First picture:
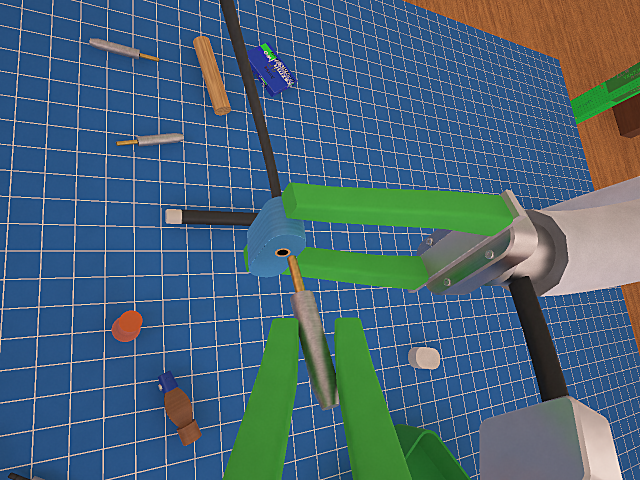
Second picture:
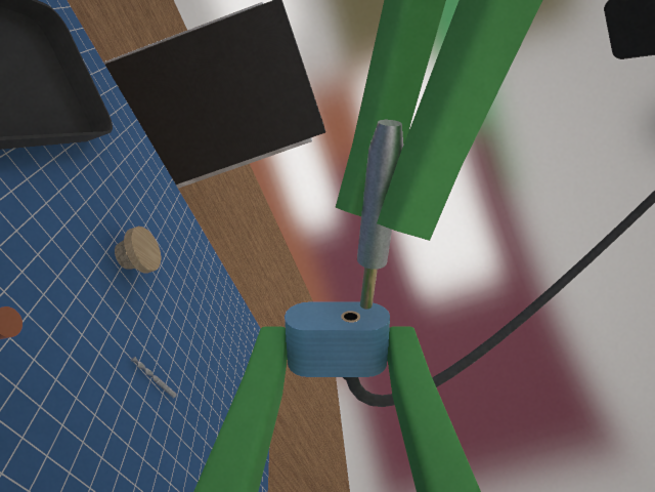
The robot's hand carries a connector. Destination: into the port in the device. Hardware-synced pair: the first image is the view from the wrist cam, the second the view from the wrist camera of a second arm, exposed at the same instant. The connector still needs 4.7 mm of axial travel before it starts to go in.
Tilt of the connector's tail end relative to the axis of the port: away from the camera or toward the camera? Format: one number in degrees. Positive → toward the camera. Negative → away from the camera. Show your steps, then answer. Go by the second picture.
Tip at (365, 306)
50 mm back along its center line: (385, 157)
If it were straight, that would be at (371, 151)
The difference has a component of 4.6 px toward the camera
At about 0.85 px/mm, that's 4.6 / 0.85 = 5.4 mm
Its tail end leans asin(5.4 / 50) = 6° that way, so its tip points away from the camera
Final answer: 6
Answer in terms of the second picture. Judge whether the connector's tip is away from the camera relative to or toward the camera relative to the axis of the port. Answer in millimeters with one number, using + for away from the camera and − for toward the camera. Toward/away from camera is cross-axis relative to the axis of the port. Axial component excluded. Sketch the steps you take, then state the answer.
The second picture: tip at (365, 306), port at (350, 316)
The first picture: tip at (291, 256), port at (282, 252)
Let g be the gap along the axis, d the offset away from the second picture's camera, and s the offset to the right in the second picture
s ≈ 4.9 mm
In the second picture it looks 3.3 mm out along the axis: 0.82 g + 0.57 d - 0.01 s = 3.3
In the first picture it looks 2.1 mm out along the axis: 0.85 g - 0.27 d - 0.45 s = 2.1
Solving: g = 4.8 mm, d = -1.0 mm
Final answer: -1.0
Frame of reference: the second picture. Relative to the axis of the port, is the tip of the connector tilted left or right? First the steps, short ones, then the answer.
Tip at (365, 306)
50 mm back along its center line: (385, 157)
If it were straight, that would be at (371, 151)
The difference has a component of 13.5 px right
At about 3.78 px/mm, that's 13.5 / 3.78 = 3.6 mm
Its tail end leans asin(3.6 / 50) = 4° that way, so its tip points left
Final answer: Left
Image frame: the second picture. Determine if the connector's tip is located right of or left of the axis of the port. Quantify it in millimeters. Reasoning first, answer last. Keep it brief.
Tip at (365, 306), port at (350, 316)
Gap along the axis ≈ 4.7 mm
Pushed straight in, it lands at (365, 318)
Its miss has a component of 14.8 px right
Scale that way ≈ 3.03 px/mm
Offset = 14.8 / 3.03 = 4.9 mm
Final answer: 4.9 mm right
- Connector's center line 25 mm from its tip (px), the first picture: (306, 313)
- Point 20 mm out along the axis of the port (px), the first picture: (286, 296)
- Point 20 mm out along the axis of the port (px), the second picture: (351, 263)
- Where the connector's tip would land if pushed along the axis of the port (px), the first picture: (290, 247)
